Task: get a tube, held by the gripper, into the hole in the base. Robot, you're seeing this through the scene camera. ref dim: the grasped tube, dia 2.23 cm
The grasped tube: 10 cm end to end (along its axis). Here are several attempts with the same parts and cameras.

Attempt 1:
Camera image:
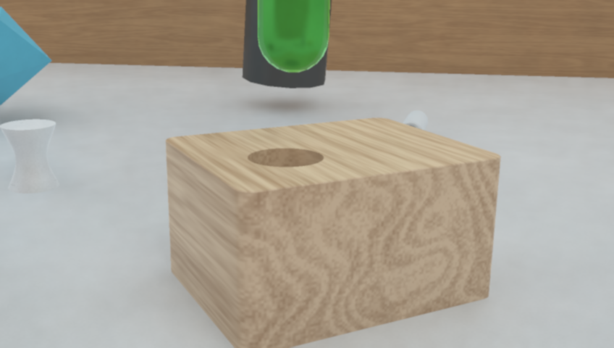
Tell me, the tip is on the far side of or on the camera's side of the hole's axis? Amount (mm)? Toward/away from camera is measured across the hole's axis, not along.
6.2 mm to the far side
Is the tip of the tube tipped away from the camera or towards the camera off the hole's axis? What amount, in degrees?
2 degrees towards
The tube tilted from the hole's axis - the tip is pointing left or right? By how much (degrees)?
0 degrees
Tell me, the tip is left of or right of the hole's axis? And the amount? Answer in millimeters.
2.1 mm right
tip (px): (292, 71)
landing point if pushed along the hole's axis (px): (292, 152)

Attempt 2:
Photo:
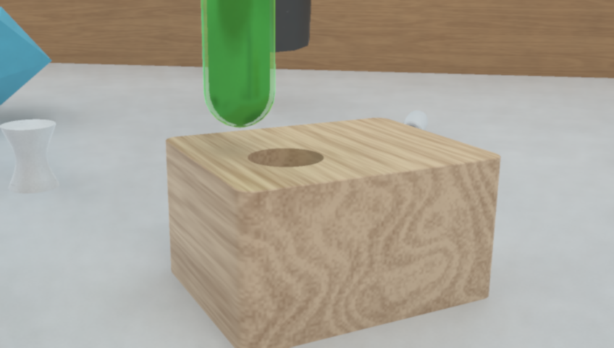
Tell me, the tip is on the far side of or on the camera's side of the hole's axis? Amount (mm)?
1.6 mm to the far side
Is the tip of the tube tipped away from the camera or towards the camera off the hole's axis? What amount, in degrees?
0 degrees
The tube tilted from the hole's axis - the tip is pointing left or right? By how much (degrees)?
0 degrees
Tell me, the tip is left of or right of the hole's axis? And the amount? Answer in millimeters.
14.4 mm left
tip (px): (240, 126)
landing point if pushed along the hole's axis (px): (240, 156)

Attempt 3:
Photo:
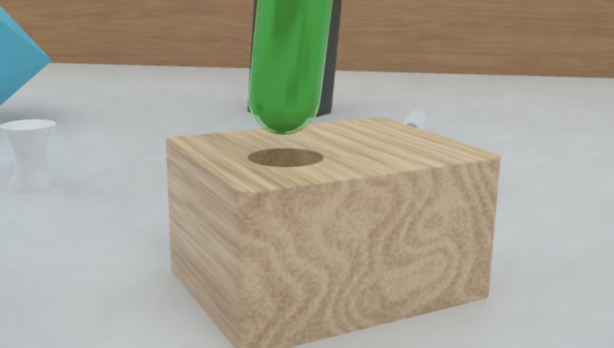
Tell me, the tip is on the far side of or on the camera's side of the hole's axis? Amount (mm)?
0.6 mm to the far side
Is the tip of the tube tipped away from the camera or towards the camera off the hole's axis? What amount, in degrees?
1 degree away
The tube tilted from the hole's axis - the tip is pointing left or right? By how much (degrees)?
6 degrees left
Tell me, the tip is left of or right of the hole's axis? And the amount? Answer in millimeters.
1.8 mm left
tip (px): (280, 133)
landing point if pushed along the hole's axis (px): (280, 156)

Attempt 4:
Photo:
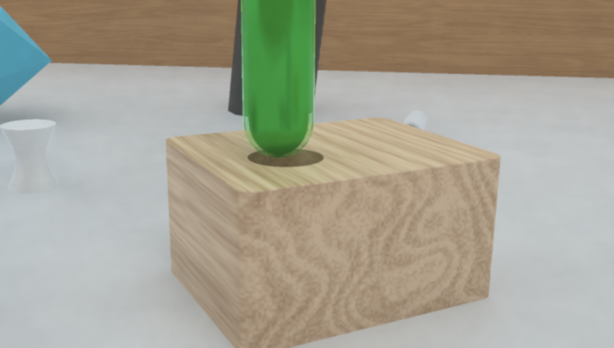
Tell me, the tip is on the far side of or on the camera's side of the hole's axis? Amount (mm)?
0.4 mm to the far side
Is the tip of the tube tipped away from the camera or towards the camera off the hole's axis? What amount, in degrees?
0 degrees
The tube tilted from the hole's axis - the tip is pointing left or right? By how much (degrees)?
0 degrees
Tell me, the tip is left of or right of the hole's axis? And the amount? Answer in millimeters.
2.2 mm left
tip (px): (278, 156)
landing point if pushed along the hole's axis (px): (278, 156)

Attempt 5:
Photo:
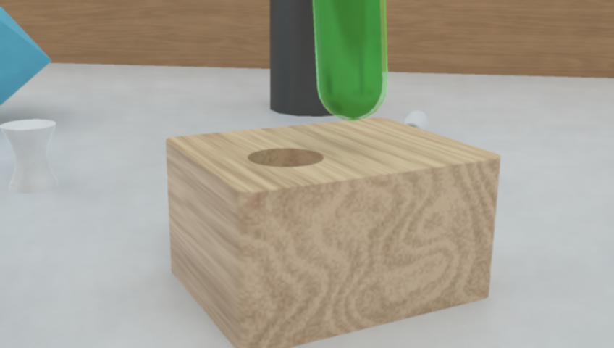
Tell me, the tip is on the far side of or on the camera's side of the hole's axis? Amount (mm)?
4.8 mm to the far side
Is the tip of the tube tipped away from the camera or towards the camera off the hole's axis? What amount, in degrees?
1 degree towards
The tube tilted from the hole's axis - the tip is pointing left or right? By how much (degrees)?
4 degrees right
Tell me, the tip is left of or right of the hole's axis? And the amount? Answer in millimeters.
21.6 mm right
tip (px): (354, 119)
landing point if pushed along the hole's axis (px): (353, 154)

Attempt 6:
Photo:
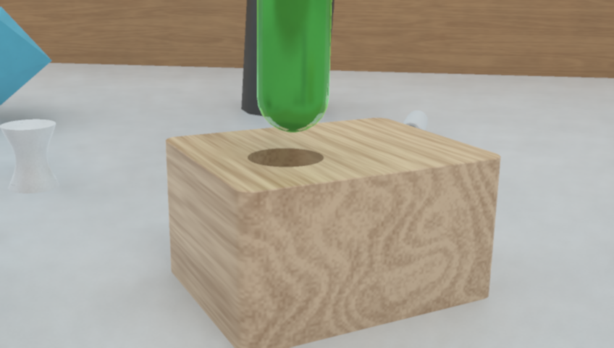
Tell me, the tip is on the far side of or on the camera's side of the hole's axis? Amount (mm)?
1.4 mm to the camera's side
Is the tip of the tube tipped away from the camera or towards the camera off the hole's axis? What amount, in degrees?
0 degrees
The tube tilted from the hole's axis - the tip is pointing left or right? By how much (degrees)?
0 degrees
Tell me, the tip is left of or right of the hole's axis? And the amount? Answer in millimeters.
2.2 mm right
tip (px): (292, 131)
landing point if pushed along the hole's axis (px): (292, 158)

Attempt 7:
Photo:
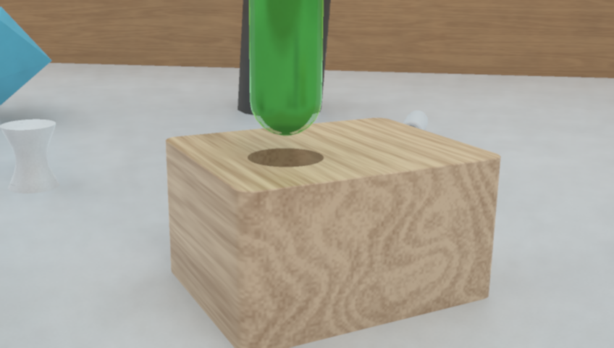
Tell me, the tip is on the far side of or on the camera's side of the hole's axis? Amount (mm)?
0.0 mm
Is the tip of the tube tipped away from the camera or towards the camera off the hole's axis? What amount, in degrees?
0 degrees
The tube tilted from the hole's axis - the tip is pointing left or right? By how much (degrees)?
0 degrees
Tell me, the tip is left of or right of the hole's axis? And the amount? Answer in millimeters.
0.0 mm
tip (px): (285, 134)
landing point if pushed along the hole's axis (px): (285, 157)

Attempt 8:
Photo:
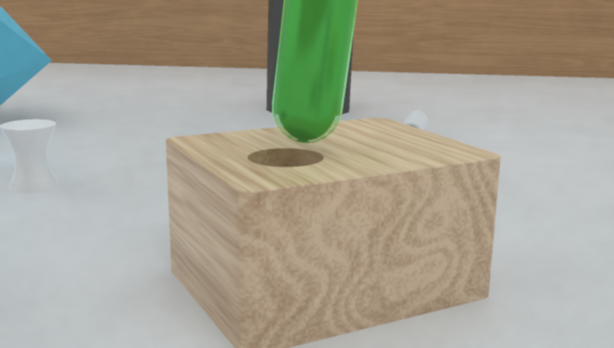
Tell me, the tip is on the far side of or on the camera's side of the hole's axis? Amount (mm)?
3.3 mm to the far side
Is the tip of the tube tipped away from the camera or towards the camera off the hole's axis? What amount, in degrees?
1 degree away
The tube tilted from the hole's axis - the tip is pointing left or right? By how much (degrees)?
7 degrees left
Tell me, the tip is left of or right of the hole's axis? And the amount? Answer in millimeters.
5.4 mm right
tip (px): (302, 141)
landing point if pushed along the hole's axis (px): (302, 154)
